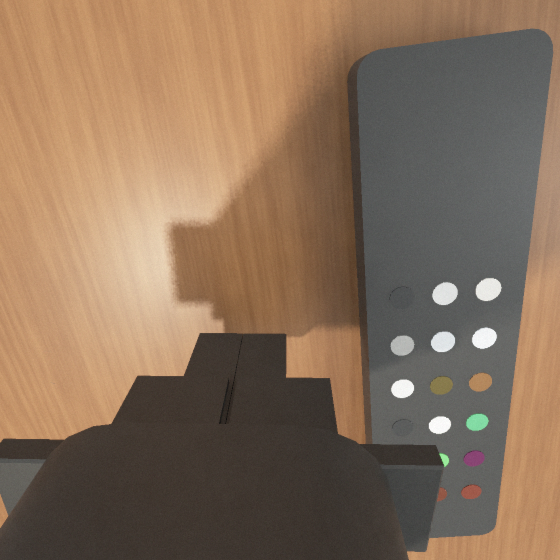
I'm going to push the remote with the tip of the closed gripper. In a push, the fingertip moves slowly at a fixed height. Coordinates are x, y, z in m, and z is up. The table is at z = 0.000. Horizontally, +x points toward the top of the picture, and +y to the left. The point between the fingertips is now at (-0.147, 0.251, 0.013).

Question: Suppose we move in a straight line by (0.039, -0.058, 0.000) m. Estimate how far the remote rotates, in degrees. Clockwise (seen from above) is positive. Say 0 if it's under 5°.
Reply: 24

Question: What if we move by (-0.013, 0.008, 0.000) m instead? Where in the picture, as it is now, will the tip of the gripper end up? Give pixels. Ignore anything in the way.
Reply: (222, 385)

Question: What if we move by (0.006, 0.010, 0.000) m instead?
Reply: (210, 334)
